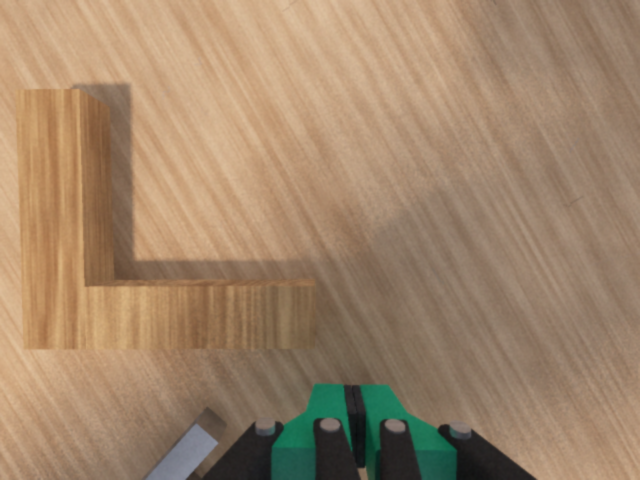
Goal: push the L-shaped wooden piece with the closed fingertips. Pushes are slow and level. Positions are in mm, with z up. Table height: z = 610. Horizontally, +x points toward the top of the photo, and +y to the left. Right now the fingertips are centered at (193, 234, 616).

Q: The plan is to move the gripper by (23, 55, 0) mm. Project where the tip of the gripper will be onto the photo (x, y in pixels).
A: (177, 337)

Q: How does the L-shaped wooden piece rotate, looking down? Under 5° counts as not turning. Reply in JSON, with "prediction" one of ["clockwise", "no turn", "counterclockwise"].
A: {"prediction": "no turn"}

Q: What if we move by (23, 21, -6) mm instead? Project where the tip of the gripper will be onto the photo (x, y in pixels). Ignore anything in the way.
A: (285, 328)
